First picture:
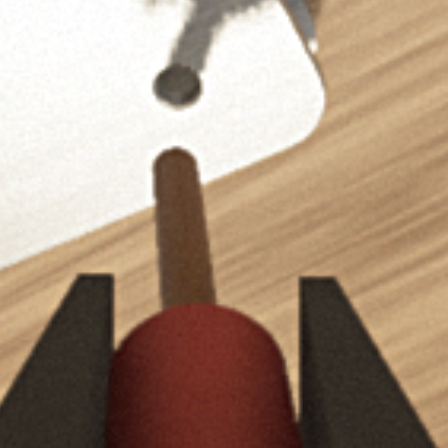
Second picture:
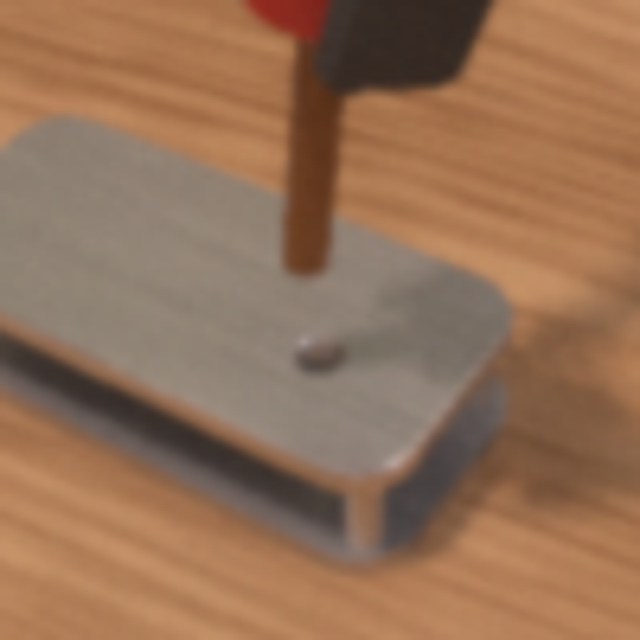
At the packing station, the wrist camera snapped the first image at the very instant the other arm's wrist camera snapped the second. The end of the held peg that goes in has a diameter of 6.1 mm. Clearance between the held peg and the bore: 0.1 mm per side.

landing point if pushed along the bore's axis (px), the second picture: (310, 359)
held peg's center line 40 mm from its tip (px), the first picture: (196, 385)
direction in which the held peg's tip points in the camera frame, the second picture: [-0.09, 0.63, 0.78]
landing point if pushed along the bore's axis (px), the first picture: (178, 95)
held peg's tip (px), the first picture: (175, 168)
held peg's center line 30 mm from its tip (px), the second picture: (320, 65)
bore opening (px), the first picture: (177, 87)
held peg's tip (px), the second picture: (305, 260)
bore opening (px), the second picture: (319, 355)

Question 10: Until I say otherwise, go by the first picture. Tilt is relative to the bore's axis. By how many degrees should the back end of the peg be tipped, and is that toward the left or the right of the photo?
4.4°, toward the left.

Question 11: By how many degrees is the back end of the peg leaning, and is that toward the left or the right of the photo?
4.4°, toward the right.

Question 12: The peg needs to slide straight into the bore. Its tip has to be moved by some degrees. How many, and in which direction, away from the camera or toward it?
4.1 degrees, toward the camera.

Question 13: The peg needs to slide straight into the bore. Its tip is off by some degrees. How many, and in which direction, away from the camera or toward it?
4.1 degrees, away from the camera.
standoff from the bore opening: 17.4 mm

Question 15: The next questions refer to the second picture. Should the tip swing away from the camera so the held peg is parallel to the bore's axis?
no
